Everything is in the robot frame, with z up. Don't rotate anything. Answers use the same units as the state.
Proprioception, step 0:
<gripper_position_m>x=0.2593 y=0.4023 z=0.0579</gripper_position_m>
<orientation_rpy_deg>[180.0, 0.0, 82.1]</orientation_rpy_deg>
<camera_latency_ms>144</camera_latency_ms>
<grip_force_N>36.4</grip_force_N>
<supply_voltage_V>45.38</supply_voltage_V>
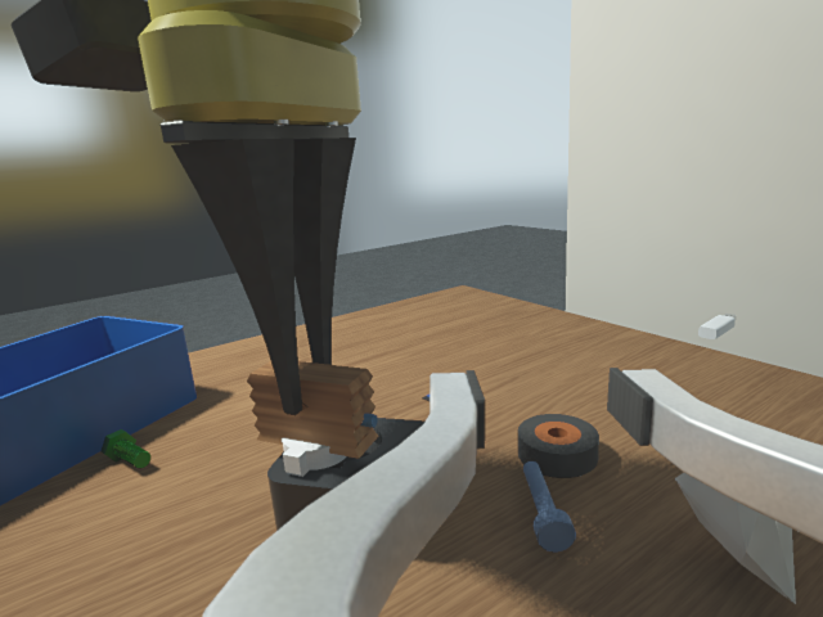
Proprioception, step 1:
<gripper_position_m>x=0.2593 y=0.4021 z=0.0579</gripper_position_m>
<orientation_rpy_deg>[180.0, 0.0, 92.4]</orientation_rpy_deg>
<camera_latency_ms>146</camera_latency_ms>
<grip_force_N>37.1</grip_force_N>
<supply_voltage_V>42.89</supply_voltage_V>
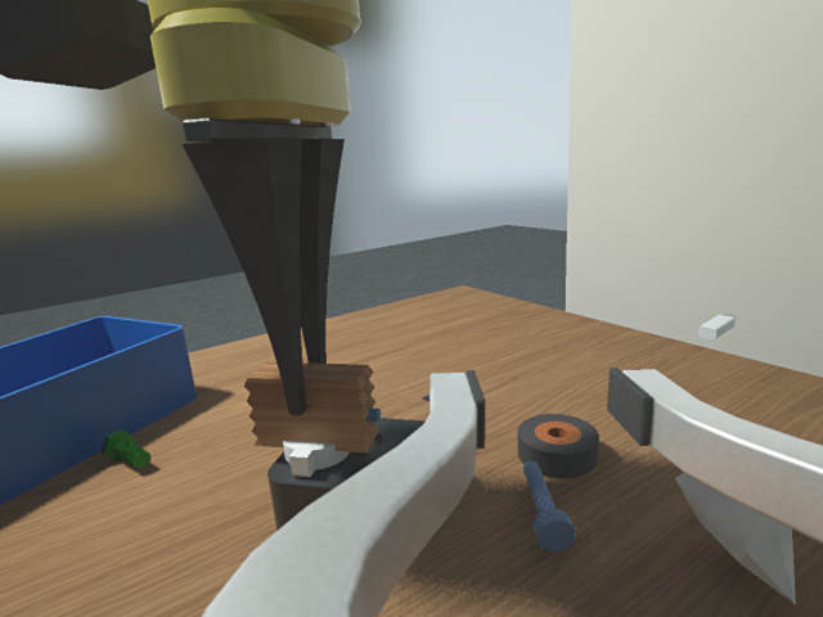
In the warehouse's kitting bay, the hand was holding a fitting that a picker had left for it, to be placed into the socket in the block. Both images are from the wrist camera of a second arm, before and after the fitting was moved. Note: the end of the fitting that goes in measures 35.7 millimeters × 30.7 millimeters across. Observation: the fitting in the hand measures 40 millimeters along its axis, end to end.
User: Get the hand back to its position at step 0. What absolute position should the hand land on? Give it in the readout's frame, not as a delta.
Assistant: x=0.2593 y=0.4023 z=0.0579
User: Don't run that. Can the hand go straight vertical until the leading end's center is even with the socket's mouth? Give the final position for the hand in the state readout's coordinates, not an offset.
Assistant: x=0.2593 y=0.4021 z=0.0570
